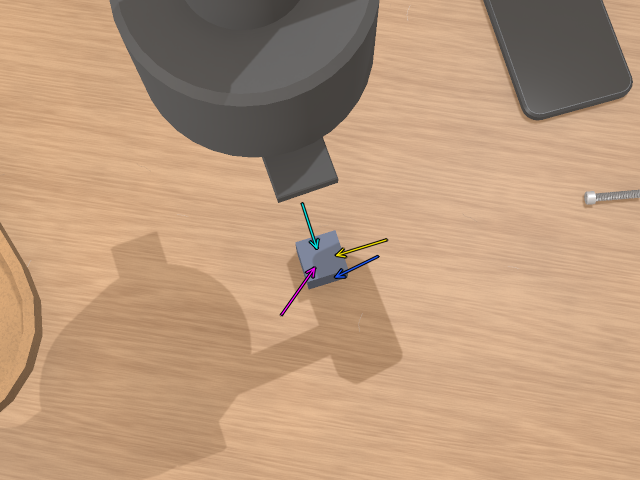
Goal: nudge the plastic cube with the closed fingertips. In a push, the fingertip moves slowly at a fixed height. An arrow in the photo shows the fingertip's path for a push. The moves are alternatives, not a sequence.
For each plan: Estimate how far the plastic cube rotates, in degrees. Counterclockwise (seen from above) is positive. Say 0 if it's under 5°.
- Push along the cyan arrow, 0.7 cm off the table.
0
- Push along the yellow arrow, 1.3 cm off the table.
0
